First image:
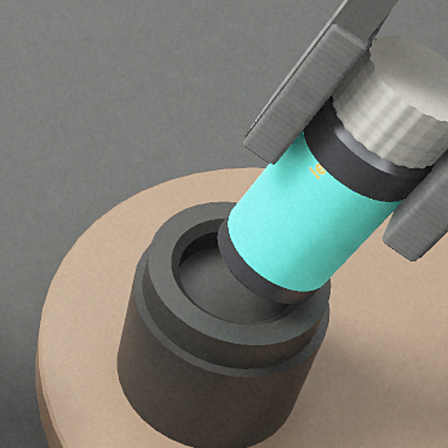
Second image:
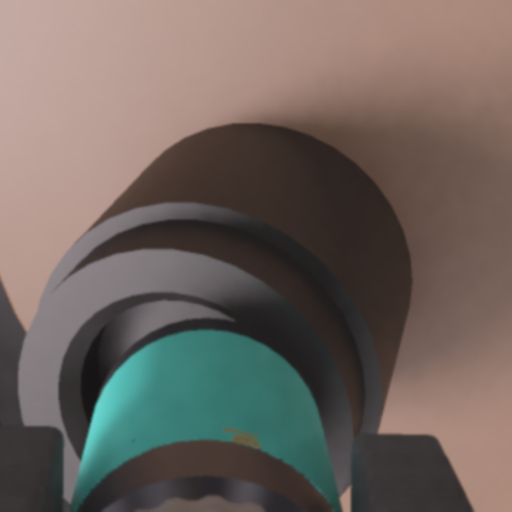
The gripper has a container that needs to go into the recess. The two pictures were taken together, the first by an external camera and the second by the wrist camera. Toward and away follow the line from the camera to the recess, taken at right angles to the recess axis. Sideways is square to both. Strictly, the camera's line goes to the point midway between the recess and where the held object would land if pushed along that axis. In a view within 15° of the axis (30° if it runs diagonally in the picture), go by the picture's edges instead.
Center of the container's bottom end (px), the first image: (263, 263)
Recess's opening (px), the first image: (238, 269)
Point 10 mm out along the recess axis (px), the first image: (248, 240)
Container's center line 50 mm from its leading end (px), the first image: (403, 102)
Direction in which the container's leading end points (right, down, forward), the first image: [-0.34, 0.65, 0.68]
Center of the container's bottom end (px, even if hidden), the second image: (206, 421)
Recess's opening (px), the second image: (178, 413)
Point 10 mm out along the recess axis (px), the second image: (151, 463)
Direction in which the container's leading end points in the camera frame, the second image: [0.01, -0.02, 1.00]
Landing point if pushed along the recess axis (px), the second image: (214, 405)
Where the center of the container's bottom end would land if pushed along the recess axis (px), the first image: (259, 273)
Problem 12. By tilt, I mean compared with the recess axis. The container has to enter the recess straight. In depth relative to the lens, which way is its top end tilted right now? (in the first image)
Away from the lens
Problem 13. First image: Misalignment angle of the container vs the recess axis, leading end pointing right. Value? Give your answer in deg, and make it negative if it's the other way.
-17
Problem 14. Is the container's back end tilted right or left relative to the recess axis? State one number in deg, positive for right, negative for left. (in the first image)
17
